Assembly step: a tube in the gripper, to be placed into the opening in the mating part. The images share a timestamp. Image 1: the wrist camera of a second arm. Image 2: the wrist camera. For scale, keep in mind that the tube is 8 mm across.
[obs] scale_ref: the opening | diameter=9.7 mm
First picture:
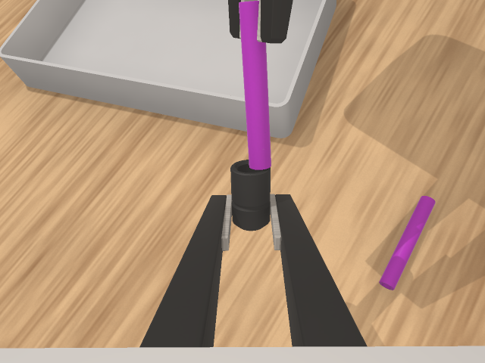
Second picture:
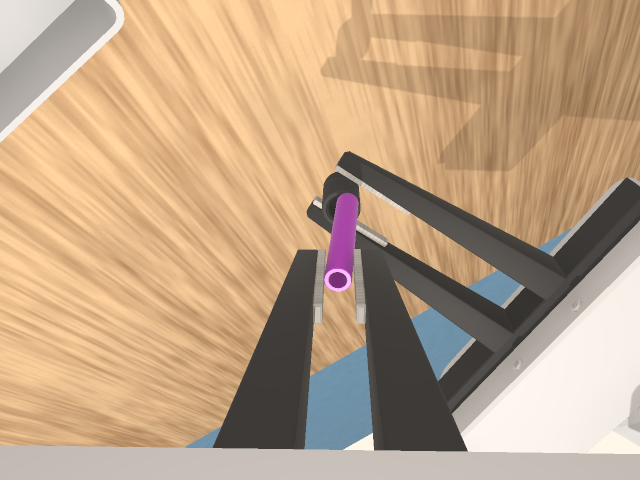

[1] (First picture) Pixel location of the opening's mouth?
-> [250, 166]
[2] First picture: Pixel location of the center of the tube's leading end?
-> [260, 165]
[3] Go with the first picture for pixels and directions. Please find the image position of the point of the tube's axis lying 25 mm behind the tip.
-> [256, 96]
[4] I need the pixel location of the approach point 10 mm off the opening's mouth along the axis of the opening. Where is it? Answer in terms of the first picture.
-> [250, 140]
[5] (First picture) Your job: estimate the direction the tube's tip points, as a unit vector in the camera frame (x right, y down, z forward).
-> [0.07, 0.92, 0.38]
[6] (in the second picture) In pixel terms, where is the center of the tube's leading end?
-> [347, 203]
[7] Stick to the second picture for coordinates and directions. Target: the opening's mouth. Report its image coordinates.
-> [341, 209]
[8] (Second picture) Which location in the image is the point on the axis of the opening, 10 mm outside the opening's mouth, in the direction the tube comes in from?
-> [341, 220]
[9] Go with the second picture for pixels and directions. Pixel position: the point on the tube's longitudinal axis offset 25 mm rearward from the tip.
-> [343, 233]
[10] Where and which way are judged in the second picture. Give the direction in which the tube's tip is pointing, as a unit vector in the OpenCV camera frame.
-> [0.09, -0.46, 0.88]
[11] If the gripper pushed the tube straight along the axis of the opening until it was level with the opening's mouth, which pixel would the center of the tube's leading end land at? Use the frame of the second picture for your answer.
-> [347, 202]
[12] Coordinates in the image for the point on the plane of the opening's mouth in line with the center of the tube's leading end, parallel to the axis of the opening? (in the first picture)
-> [260, 166]
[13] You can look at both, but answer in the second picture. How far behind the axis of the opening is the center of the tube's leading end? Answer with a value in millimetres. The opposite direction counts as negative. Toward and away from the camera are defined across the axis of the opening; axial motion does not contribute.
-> -2.7
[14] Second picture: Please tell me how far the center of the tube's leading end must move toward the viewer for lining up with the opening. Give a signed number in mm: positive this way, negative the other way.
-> -2.7
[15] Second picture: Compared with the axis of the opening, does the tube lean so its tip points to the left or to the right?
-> Right
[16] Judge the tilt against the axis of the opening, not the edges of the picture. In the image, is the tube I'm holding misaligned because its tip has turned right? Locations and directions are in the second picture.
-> Yes
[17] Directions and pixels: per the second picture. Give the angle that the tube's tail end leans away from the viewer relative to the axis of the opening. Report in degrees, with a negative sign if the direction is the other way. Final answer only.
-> 0.9
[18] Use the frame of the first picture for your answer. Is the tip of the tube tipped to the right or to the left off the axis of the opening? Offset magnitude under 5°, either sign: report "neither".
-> neither
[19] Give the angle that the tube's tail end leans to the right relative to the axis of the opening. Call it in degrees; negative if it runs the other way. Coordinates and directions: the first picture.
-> -2.8
